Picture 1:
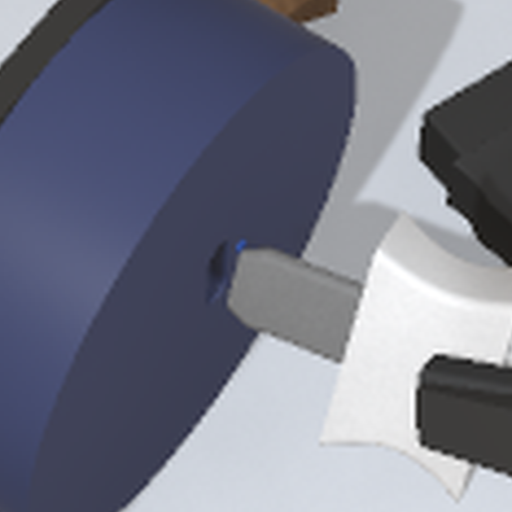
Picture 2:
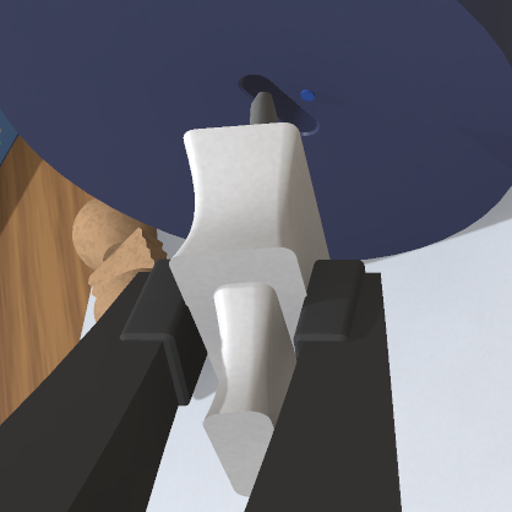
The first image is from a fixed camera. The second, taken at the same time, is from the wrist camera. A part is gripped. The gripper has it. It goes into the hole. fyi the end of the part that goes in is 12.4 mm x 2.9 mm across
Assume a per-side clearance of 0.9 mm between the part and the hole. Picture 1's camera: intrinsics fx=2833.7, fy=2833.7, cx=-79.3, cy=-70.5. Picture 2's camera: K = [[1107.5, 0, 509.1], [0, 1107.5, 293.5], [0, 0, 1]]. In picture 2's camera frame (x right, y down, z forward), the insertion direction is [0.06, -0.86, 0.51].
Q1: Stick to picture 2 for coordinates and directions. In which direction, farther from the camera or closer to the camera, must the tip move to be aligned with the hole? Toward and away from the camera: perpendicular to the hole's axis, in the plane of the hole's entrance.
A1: farther
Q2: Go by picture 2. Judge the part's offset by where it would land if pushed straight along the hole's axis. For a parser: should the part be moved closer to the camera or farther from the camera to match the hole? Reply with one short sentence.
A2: It should be moved farther from the camera.
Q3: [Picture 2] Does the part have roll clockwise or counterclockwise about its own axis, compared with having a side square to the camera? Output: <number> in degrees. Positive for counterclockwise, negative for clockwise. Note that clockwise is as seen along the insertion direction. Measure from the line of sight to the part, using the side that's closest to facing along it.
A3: 13
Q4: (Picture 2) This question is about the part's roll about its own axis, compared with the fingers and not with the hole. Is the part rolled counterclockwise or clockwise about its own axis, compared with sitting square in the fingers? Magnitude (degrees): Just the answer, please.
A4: 0°
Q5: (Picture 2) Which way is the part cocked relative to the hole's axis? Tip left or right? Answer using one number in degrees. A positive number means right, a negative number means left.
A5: -6
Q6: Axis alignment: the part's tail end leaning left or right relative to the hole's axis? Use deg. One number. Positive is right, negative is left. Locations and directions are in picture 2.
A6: 6
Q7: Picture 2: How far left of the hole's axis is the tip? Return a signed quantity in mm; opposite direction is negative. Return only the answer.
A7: 1.2
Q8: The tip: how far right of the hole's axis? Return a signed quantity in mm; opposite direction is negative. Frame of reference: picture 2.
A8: -1.2
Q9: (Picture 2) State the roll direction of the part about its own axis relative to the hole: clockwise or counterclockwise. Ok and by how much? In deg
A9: clockwise, 31°
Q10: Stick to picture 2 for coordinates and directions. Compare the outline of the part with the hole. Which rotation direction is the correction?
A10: Counterclockwise
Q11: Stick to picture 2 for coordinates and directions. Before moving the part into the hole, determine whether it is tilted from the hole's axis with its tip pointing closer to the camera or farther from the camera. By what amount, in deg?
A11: farther, 8°
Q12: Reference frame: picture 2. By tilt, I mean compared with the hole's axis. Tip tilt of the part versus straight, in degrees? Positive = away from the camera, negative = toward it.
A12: +8°
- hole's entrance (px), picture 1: (217, 273)
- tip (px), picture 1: (235, 277)
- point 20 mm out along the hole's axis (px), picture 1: (342, 349)
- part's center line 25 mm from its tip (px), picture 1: (408, 347)
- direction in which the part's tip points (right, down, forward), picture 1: [-0.89, -0.33, 0.32]
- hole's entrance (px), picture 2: (279, 106)
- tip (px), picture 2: (269, 114)
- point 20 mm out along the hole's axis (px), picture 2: (256, 219)
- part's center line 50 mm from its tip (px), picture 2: (253, 416)
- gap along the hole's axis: 2.8 mm
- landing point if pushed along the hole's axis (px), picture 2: (272, 99)
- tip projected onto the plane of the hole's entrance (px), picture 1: (218, 267)
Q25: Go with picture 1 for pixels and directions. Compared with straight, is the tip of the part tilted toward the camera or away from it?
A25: The tip is tilted 4° toward the camera.
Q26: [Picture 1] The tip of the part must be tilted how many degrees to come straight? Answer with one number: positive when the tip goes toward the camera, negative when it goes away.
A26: -4°
